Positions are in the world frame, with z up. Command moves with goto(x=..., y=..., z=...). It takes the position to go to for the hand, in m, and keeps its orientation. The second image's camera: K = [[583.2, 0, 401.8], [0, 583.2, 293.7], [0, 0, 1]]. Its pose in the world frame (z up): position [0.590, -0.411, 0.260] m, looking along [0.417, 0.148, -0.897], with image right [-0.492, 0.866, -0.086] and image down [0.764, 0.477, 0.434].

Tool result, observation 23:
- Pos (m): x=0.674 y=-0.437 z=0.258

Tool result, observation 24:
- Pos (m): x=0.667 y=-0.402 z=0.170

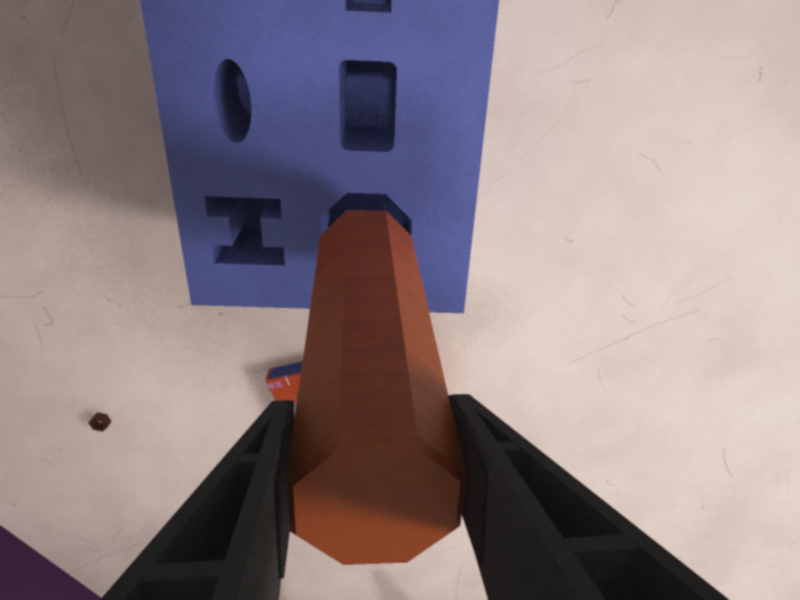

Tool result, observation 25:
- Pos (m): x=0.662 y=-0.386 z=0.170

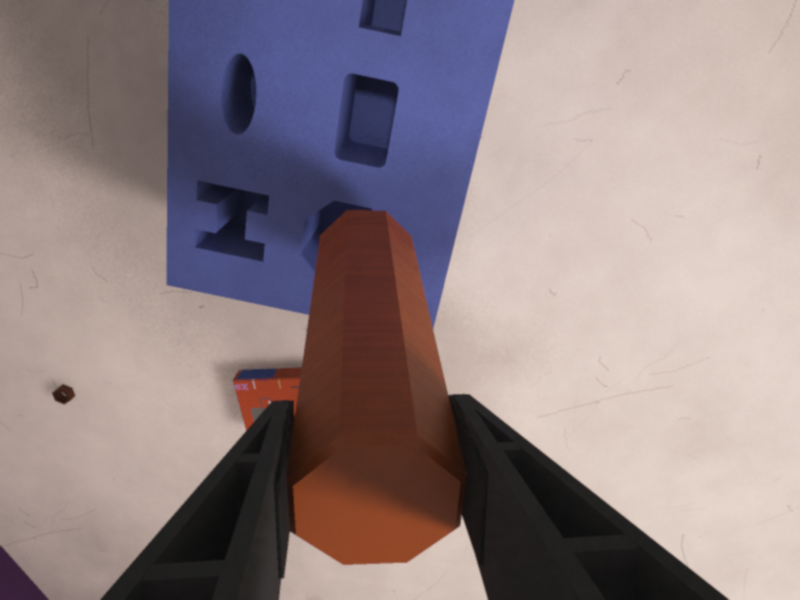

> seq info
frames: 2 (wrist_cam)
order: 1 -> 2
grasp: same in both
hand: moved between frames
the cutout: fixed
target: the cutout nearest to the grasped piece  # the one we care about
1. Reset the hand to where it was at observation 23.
goto(x=0.674, y=-0.437, z=0.258)

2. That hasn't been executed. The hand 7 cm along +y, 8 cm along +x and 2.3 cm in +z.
goto(x=0.742, y=-0.316, z=0.193)
